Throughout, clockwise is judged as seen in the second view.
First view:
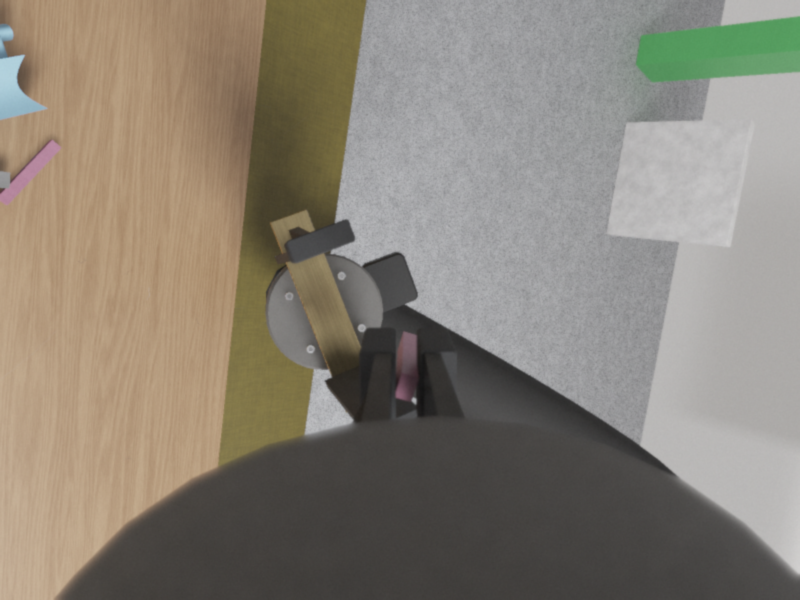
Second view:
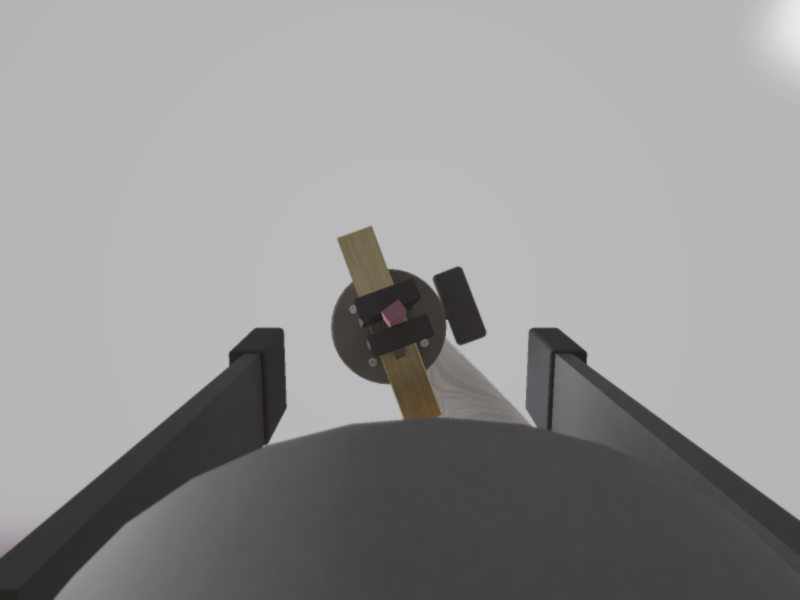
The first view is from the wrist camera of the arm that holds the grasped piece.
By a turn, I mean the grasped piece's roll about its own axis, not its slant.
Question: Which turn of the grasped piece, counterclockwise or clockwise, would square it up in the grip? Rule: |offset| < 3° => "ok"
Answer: Clockwise

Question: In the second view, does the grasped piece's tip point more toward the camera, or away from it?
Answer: Toward

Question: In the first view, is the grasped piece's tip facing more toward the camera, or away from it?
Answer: Away

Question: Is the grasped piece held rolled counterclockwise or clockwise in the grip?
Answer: Counterclockwise
